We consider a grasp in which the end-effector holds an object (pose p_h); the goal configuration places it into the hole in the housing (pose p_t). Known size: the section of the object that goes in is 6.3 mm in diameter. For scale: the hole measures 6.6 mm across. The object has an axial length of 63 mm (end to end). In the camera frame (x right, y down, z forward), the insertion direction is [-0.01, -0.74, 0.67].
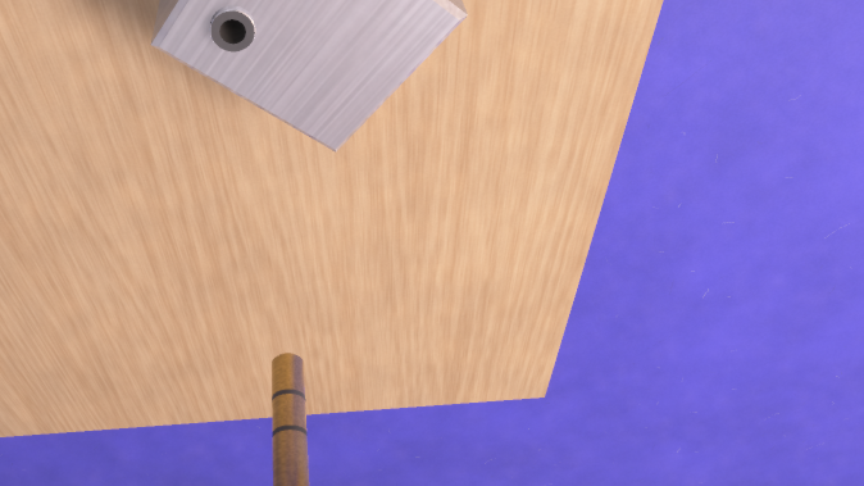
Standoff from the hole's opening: 80.0 mm
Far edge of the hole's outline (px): (232, 43)
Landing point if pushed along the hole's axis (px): (280, 119)
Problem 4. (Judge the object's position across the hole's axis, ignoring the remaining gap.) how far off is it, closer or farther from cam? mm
farther, 26.0 mm
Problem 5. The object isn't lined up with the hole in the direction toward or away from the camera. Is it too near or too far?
Too far
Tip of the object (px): (287, 359)
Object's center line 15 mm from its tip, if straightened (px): (289, 426)
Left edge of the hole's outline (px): (219, 31)
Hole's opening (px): (232, 31)
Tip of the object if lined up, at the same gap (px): (219, 271)
